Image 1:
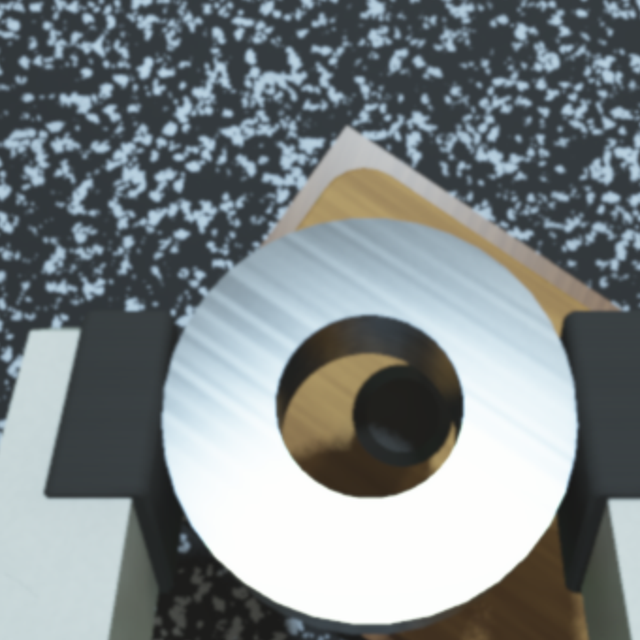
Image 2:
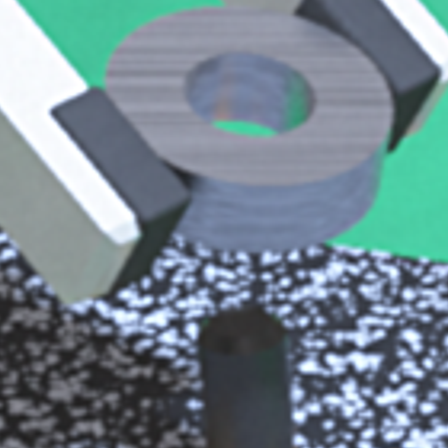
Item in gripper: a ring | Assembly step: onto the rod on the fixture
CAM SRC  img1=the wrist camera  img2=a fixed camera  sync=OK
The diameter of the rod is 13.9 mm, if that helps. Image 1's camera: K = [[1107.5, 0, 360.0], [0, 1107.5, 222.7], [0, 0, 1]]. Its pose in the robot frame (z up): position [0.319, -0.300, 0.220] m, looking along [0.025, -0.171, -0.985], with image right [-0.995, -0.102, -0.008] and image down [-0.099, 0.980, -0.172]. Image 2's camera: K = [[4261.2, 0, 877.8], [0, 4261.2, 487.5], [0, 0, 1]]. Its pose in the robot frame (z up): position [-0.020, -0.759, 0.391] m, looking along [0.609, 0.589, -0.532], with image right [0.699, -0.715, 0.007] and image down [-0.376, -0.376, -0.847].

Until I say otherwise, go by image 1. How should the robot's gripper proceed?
Swing the ring's rear end 15° down in the image, pivoting on its leading end. Move the ring 4.6 mm right and 2.4 mm up in the image. Then push it straight on.
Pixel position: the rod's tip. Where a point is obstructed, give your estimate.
(403, 414)
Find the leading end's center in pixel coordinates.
(368, 436)
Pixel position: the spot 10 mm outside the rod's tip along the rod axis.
(405, 414)
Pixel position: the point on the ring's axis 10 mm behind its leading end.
(369, 412)
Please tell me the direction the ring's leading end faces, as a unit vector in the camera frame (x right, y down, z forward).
[0.00, 0.43, 0.90]
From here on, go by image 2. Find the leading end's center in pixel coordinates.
(240, 162)
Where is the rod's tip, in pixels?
(240, 320)
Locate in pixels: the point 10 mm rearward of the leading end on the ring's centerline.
(247, 110)
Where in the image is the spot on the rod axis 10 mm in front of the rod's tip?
(236, 263)
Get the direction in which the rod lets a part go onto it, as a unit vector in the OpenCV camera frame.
[-0.01, 0.85, 0.53]
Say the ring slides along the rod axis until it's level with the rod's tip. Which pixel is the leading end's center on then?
(251, 304)
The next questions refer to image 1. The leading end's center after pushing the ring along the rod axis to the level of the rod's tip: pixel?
(368, 433)
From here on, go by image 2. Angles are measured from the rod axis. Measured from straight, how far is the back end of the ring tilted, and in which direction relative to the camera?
12°, toward the camera
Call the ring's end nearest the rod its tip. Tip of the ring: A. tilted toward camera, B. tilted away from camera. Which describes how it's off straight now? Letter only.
B
